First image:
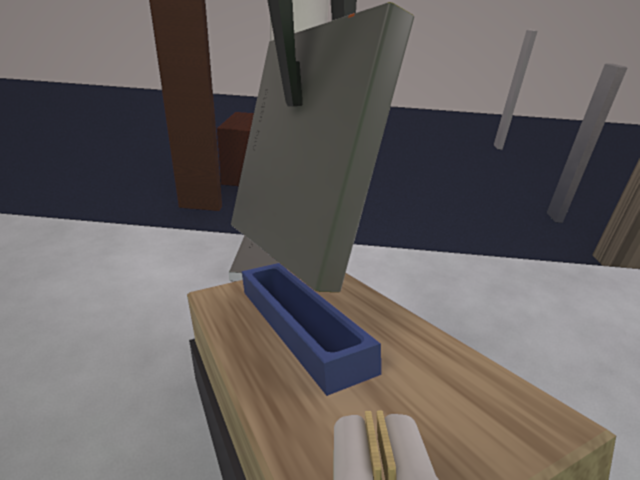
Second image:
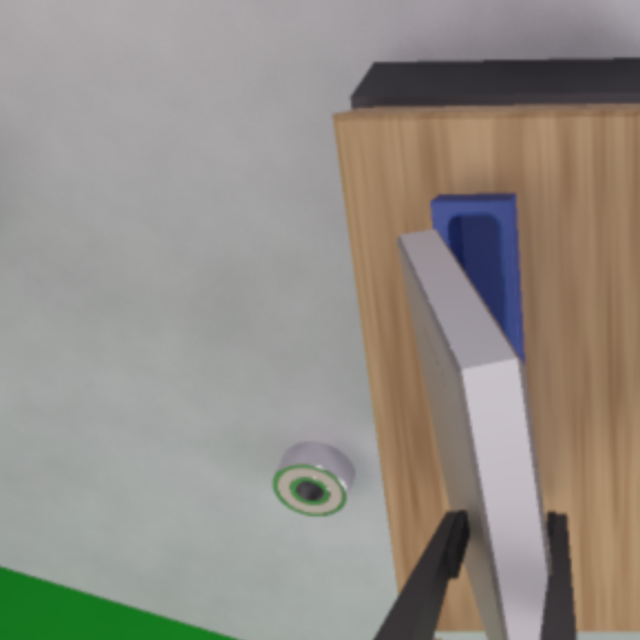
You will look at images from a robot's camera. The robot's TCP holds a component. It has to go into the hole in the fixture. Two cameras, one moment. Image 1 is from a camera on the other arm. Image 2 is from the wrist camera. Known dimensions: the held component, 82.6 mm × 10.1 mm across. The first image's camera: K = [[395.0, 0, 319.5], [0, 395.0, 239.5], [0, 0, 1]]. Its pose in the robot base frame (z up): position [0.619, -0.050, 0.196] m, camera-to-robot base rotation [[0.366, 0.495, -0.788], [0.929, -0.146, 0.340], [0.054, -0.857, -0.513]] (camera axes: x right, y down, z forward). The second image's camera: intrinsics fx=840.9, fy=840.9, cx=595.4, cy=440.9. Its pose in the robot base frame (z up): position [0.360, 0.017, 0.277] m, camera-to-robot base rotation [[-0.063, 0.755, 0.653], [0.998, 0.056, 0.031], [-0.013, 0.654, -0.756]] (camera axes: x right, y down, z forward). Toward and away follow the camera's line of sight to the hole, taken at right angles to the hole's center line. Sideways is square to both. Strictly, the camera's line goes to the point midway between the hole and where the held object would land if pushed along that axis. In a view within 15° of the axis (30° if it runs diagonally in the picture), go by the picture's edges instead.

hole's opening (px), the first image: (295, 298)
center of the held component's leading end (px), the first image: (275, 252)
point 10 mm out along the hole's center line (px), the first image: (293, 276)
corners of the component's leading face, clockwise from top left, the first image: (229, 224), (249, 227), (342, 293), (315, 292)
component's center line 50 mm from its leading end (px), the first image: (304, 125)
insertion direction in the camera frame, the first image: [0.07, 0.96, 0.28]
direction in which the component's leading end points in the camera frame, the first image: [-0.24, 0.95, 0.18]
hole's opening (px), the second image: (483, 375)
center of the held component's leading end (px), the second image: (447, 395)
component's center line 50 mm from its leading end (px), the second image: (486, 493)
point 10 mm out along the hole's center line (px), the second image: (478, 388)
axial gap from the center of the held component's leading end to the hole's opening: 2.10 cm
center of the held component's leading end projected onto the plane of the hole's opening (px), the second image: (461, 367)
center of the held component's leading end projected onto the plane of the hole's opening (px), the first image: (280, 300)

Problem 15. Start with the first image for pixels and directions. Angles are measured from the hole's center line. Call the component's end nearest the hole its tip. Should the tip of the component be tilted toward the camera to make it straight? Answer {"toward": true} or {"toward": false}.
{"toward": false}

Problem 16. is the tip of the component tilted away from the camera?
no

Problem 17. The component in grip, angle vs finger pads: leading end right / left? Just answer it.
left

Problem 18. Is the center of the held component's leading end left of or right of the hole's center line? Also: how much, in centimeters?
left, 0.63 cm

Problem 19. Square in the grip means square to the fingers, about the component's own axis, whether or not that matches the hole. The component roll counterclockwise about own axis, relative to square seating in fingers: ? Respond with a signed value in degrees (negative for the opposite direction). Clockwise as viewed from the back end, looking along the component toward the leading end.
5

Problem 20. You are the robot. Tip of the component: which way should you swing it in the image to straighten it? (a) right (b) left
a

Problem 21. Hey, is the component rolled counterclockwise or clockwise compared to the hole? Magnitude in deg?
counterclockwise, 4°

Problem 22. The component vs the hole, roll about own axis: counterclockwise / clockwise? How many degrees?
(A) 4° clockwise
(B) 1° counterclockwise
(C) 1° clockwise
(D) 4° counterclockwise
D
